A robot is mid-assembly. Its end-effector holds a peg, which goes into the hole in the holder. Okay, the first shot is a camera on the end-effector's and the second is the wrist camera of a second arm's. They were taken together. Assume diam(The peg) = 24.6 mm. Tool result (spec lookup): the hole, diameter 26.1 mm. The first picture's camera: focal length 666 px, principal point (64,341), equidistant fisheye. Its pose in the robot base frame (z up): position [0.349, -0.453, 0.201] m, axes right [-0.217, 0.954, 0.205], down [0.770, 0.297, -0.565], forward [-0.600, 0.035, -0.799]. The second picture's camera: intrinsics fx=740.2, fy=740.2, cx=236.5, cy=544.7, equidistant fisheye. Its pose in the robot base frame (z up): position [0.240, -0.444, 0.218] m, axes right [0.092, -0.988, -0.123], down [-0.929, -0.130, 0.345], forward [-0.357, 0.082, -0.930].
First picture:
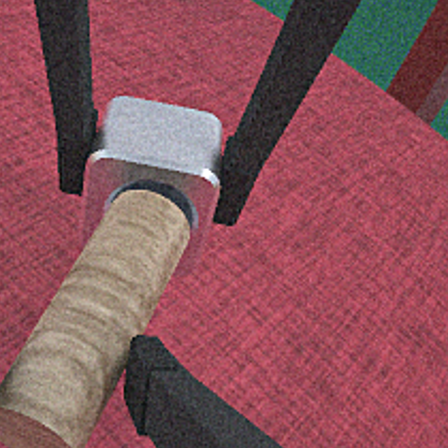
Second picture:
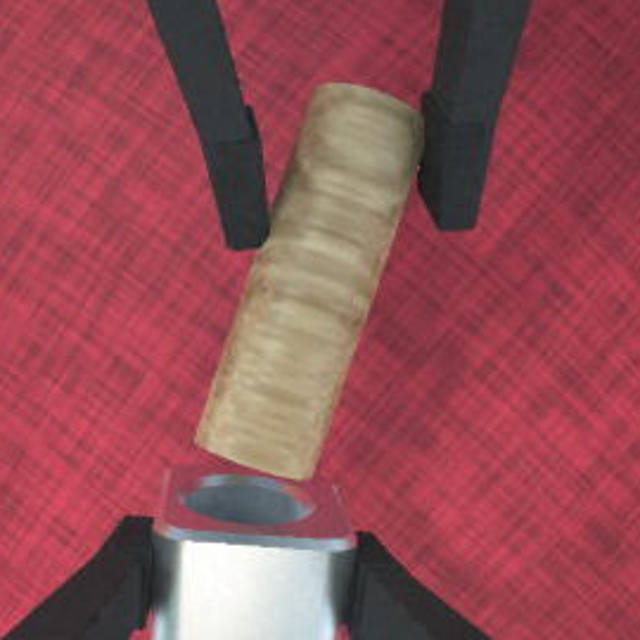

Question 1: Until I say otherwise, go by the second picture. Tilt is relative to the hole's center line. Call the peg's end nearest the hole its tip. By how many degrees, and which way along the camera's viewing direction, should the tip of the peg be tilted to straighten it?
9.5° away from the camera

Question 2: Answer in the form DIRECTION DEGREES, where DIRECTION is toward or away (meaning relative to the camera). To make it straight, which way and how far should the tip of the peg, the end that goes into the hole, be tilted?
away 9.5

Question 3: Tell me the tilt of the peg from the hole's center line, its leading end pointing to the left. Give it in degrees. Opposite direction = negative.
12.9

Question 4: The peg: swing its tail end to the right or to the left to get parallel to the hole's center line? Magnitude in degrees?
12.9° left

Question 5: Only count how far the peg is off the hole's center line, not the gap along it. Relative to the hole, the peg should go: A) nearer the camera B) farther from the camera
B

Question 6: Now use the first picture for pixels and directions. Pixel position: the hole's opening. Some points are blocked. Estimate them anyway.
(150,219)

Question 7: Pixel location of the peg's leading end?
(149,222)

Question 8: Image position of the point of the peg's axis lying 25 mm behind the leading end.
(116,283)

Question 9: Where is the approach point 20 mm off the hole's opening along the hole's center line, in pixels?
(142,261)

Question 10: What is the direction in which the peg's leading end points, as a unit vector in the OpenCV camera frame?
[0.44, -0.75, 0.49]

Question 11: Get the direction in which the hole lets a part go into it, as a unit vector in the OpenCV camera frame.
[0.21, -0.73, 0.65]

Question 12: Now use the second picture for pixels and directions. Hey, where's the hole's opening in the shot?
(246,497)

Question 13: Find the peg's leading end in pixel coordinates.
(252,458)

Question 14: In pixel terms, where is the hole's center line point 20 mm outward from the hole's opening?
(254,407)

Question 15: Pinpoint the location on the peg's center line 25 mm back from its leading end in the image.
(292,340)

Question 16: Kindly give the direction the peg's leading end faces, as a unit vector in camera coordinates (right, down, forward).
[-0.31, 0.92, 0.25]

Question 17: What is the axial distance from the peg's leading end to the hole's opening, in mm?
11

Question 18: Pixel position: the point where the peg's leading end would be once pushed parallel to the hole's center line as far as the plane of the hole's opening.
(247,510)

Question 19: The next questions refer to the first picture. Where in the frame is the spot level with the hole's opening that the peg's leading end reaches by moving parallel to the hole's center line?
(154,200)
